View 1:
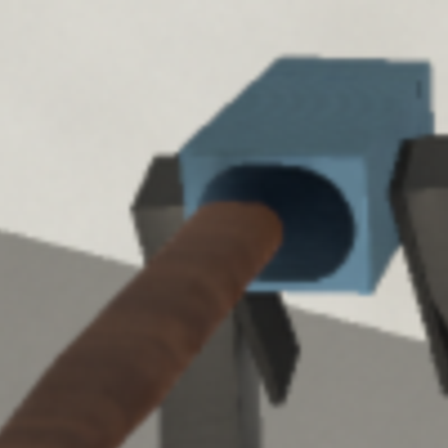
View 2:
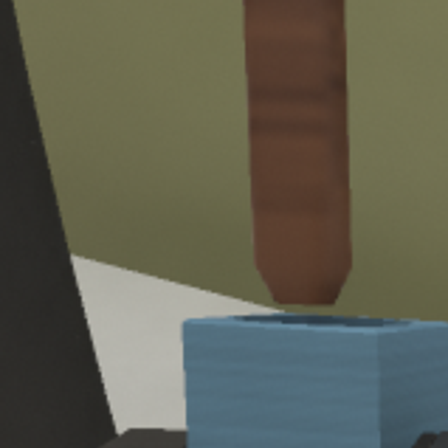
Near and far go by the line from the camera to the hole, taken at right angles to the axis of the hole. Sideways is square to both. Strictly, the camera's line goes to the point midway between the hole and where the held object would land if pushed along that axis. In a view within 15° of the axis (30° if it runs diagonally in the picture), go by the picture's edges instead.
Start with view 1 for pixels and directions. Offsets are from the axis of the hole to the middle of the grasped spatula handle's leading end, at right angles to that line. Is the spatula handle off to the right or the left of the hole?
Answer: It's off to the left.
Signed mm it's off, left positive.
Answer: 2.8 mm
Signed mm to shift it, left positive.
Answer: -2.8 mm
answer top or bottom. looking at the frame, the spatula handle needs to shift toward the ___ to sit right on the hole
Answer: bottom
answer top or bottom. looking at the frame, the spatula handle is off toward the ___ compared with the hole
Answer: top
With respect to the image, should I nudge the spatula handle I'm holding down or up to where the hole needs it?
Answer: down
